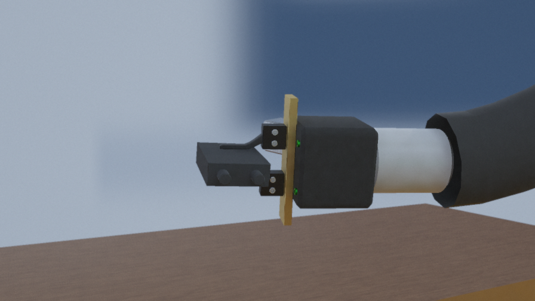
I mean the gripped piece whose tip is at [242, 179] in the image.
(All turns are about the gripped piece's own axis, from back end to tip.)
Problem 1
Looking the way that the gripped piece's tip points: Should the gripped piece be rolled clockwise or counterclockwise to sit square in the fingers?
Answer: clockwise
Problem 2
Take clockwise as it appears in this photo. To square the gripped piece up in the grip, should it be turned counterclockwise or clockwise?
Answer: counterclockwise
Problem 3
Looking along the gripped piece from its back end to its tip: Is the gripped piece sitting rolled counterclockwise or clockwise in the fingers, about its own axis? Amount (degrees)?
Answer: counterclockwise, 3 deg
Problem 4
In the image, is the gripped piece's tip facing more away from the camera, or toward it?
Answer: toward
